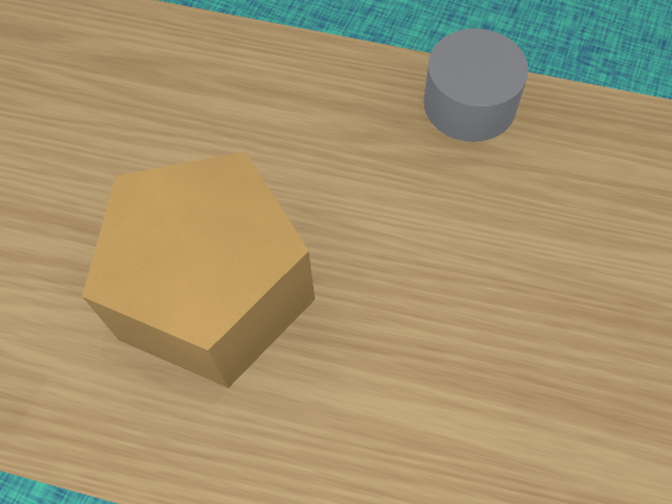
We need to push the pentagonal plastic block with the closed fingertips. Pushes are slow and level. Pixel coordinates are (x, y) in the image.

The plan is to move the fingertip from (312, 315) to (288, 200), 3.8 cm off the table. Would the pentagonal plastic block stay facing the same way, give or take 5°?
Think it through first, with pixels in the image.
In the image, it goes mostly up.
The center of mass is at (203, 267). Projected to the push's height, it's at (195, 247).
The push's line passes right of the center of mass.
Pushing up, right of the center of mass, turns it counterclockwise.
Answer: No.
